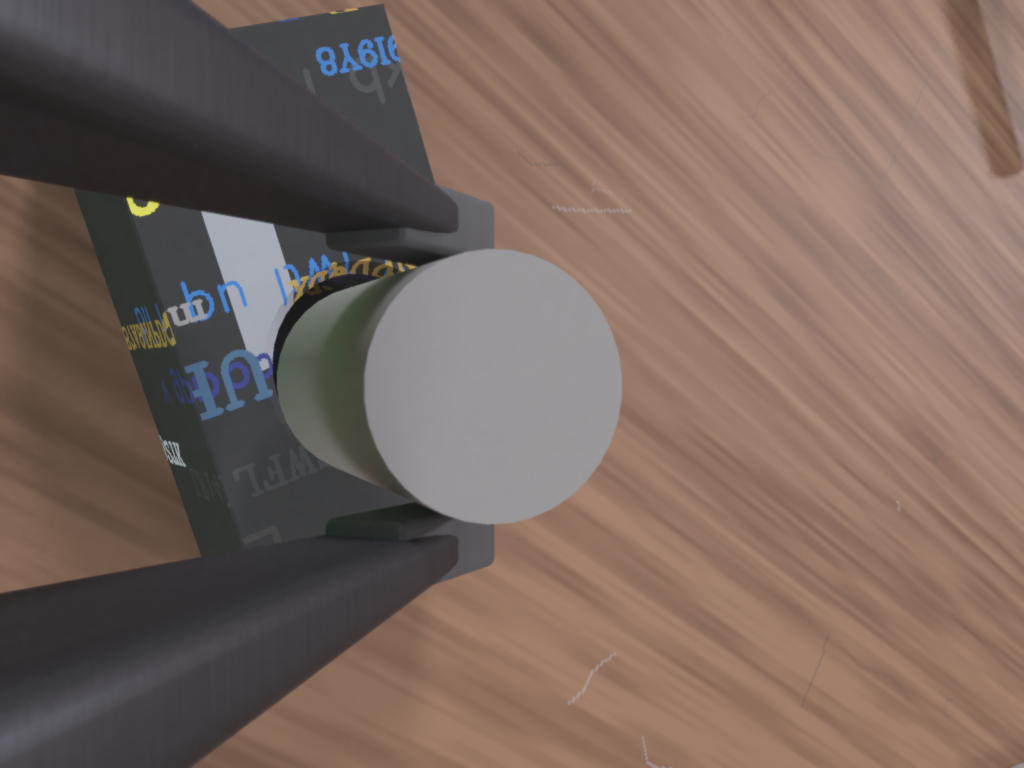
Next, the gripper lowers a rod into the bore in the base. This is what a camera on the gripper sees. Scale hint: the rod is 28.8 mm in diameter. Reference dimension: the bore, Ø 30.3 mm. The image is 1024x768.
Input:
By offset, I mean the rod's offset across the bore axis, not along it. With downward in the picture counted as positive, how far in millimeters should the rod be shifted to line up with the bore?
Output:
-2 mm
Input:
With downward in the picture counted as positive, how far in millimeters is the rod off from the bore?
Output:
+2 mm
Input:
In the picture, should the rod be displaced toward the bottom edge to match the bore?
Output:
No
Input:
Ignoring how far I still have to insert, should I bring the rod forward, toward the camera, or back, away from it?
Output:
I should bring it back.
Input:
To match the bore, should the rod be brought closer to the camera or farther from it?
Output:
Farther
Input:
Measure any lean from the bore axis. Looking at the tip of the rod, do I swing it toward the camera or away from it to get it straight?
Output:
Toward
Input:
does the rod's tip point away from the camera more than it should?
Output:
yes
